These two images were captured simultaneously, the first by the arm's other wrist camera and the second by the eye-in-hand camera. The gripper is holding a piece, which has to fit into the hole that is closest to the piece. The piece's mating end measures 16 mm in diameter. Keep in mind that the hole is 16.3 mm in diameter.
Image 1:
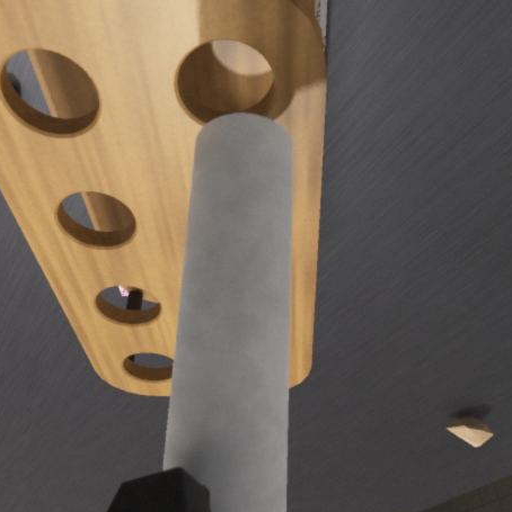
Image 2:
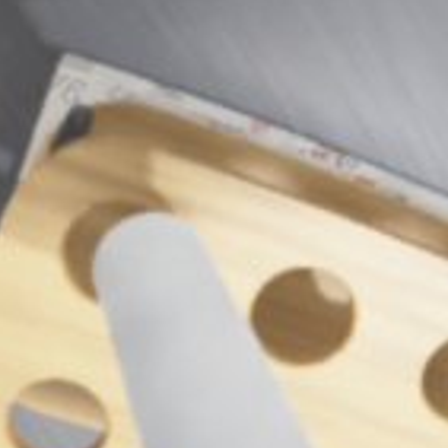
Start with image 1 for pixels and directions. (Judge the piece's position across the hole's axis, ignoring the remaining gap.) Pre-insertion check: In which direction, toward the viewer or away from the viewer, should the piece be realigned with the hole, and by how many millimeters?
Toward the viewer, 3.6 mm
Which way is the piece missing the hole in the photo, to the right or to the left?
It's missing it to the right.
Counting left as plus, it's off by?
-3.5 mm
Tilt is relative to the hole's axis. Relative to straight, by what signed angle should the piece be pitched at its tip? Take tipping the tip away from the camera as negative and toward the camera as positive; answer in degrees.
-11°
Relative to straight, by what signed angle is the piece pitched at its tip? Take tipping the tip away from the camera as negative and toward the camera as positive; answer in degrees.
+11°
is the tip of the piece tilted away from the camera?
no
